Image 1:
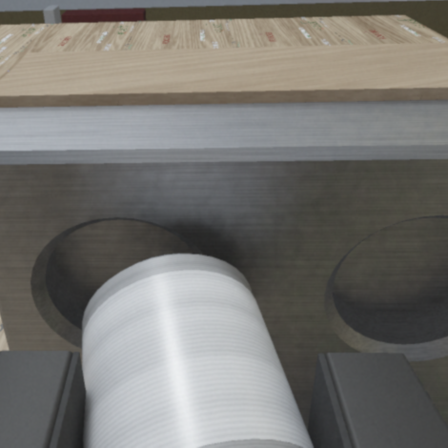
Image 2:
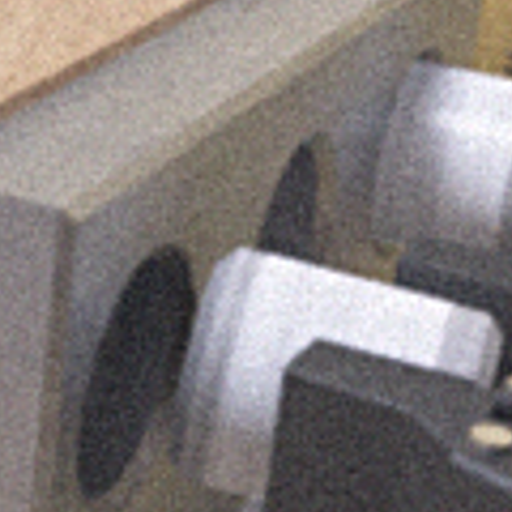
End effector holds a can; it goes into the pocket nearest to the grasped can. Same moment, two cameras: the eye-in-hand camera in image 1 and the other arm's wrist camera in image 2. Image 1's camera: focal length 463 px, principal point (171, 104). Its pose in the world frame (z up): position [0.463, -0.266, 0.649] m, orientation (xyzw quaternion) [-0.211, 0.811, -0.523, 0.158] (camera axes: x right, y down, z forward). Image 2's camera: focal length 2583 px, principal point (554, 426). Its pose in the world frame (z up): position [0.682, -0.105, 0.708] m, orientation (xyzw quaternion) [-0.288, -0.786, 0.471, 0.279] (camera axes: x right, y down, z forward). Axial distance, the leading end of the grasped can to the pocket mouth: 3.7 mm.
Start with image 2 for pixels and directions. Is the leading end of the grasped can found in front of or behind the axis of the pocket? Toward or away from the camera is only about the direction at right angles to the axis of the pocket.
Behind
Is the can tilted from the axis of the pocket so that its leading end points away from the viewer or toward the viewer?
Toward
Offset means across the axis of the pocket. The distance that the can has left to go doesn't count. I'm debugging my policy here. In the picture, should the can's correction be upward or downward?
Downward
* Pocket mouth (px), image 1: (124, 294)
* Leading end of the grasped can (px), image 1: (167, 306)
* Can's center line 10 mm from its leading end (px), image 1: (178, 364)
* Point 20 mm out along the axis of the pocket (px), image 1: (105, 409)
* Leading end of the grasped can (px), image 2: (195, 358)
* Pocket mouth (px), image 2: (138, 382)
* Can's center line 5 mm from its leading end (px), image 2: (236, 369)
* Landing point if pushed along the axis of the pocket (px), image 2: (166, 350)
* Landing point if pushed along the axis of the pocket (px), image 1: (168, 289)
